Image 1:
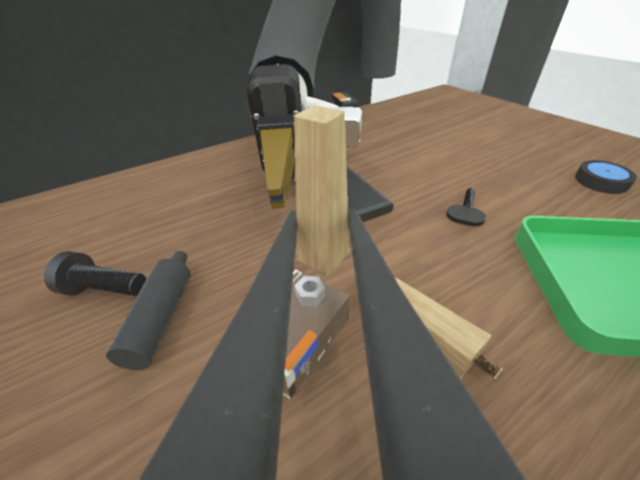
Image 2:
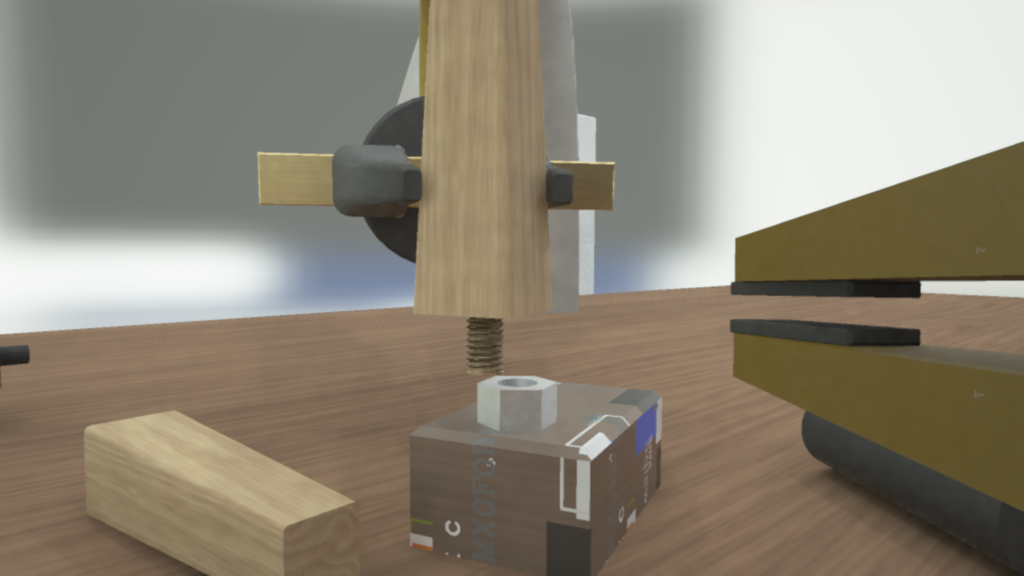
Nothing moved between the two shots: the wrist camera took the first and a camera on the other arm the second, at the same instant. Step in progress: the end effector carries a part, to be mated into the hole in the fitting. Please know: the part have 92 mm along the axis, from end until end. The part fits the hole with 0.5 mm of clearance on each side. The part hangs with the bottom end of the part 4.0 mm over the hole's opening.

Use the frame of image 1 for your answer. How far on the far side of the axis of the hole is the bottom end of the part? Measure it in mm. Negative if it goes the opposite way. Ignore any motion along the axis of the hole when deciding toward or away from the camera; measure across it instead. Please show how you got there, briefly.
Image 1: tip at (323,270), hole at (309,286)
Image 2: tip at (485,372), hole at (517,382)
Let g be the gap along the axis, d the offset away from image 1's camera, and s the offset to the right in image 1
s ≈ 8.5 mm
In image 1 it looks 8.4 mm out along the axis: 0.65 g + 0.76 d - 0.03 s = 8.4
In image 2 it looks 2.0 mm out along the axis: 0.98 g - 0.2 d - 0.04 s = 2.0
Solving: g = 4.0 mm, d = 8.0 mm
Answer: 8.0
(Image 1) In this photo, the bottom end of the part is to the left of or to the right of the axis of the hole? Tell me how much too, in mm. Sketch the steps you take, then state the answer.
Tip at (323,270), hole at (309,286)
Gap along the axis ≈ 4.0 mm
Pushed straight in, it lands at (323,275)
Its miss has a component of 14.5 px to the right
Scale that way ≈ 1.7 px/mm
Offset = 14.5 / 1.7 = 8.5 mm
Answer: 8.5 mm right
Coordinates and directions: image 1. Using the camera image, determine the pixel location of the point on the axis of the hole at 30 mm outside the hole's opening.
(307,248)
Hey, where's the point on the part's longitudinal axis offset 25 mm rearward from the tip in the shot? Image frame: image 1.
(322,238)
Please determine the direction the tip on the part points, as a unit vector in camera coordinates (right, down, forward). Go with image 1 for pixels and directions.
[0.03, 0.75, 0.66]
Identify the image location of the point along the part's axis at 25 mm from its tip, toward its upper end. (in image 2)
(485,250)
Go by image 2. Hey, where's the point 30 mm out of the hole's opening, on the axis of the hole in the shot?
(518,245)
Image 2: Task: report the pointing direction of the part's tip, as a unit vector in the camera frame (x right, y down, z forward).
[-0.01, 1.00, 0.06]
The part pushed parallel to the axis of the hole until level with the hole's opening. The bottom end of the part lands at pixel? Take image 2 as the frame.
(485,391)
